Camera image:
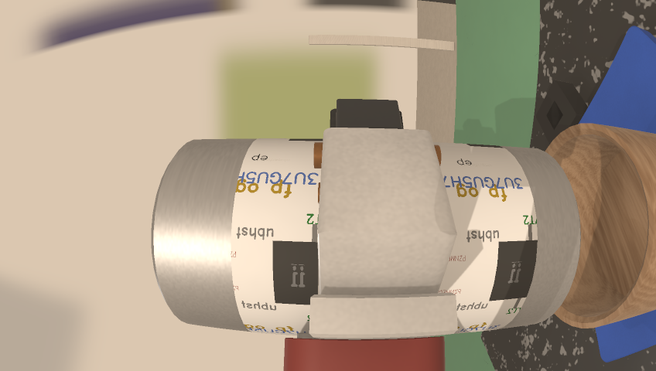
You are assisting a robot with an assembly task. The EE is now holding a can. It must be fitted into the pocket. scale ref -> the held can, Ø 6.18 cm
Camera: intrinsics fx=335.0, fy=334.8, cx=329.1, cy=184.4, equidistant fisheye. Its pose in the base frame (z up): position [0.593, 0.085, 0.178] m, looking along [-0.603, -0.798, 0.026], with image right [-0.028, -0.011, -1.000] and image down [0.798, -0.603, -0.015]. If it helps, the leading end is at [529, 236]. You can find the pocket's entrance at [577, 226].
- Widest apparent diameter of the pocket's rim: 183 px
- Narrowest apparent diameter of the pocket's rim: 112 px
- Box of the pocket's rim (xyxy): [531, 134, 643, 317]
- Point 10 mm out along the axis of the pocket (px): [558, 227]
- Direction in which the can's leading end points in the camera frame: [1.00, 0.02, -0.03]
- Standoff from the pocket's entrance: 24.5 mm
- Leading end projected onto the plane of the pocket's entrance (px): [579, 233]
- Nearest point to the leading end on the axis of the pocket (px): [528, 228]

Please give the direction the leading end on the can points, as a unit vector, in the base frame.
[0.00, 0.00, -1.00]

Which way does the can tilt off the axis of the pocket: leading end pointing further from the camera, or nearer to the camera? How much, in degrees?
0°

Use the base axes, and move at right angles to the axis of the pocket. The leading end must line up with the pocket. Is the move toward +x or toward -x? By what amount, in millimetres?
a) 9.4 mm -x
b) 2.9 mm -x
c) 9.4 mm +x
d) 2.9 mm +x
b

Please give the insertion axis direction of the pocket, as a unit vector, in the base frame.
[0.00, 0.00, -1.00]

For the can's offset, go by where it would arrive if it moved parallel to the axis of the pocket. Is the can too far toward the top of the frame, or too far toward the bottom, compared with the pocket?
Too far toward the bottom

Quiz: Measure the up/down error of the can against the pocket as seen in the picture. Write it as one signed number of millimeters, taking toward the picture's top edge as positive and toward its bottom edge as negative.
-2.7 mm
